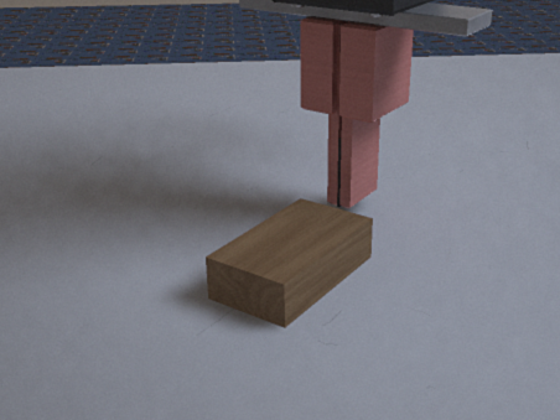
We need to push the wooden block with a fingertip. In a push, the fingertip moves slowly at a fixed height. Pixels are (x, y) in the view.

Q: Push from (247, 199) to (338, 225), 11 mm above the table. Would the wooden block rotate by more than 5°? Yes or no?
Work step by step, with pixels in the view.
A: In the view, it goes mostly right.
The center of mass is at (293, 257). Projected to the push's height, it's at (293, 250).
The push's line passes above the center of mass.
Pushing right, above the center of mass, turns it clockwise.
Answer: Yes
